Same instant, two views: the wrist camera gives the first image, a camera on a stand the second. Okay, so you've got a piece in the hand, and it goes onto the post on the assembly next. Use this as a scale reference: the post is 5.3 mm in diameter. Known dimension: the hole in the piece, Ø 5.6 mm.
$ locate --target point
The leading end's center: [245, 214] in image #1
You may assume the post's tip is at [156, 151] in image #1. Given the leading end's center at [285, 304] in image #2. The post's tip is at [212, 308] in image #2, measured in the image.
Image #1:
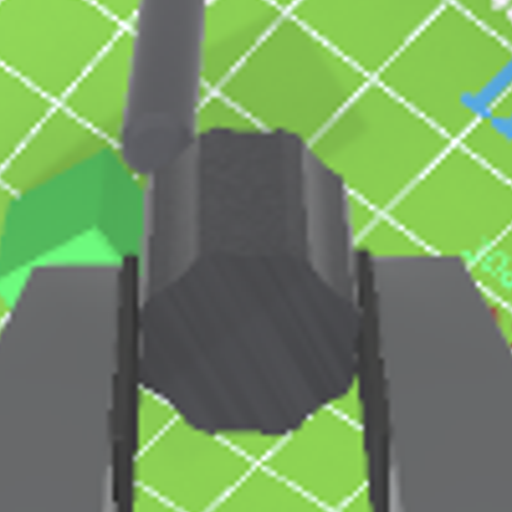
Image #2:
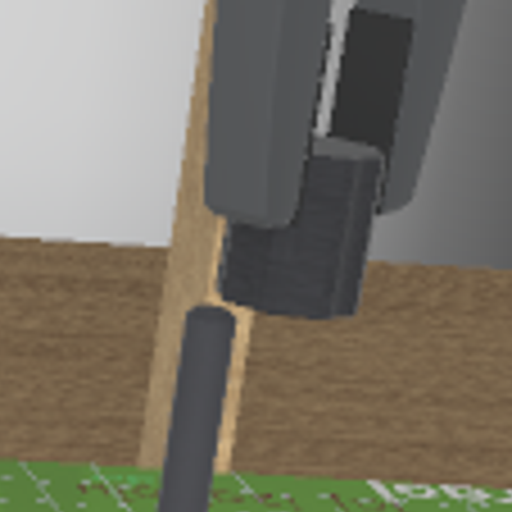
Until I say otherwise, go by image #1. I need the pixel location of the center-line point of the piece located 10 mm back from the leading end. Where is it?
[247, 291]
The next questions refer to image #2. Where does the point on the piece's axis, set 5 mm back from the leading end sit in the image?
[293, 255]
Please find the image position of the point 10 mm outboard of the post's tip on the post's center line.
[227, 212]
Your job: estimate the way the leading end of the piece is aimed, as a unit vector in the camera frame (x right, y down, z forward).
[-0.11, 0.94, 0.33]
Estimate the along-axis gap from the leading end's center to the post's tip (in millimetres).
0.9
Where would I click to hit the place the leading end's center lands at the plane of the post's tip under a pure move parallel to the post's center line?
[283, 312]
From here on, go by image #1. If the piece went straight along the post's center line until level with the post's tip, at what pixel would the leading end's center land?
[245, 207]
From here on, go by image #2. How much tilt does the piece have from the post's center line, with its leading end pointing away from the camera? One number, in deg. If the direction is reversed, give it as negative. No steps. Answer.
-2
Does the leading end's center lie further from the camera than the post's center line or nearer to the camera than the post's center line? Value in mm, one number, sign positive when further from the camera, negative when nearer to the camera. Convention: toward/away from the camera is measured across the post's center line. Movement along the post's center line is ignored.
2.8
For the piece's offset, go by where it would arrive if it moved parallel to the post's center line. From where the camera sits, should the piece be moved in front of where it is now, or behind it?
in front
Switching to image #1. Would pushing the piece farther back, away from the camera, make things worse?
Yes
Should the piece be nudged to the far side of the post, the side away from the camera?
No
